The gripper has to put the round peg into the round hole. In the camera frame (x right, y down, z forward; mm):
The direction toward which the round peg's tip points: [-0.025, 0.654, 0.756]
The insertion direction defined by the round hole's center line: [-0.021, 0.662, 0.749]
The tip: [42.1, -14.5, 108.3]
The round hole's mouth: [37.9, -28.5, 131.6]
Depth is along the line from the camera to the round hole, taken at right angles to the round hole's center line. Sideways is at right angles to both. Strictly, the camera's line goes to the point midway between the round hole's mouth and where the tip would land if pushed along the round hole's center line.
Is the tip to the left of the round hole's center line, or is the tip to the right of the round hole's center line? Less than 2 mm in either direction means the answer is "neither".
Right
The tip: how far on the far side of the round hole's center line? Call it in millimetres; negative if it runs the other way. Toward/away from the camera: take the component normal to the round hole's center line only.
-22
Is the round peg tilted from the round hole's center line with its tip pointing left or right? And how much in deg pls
0 degrees
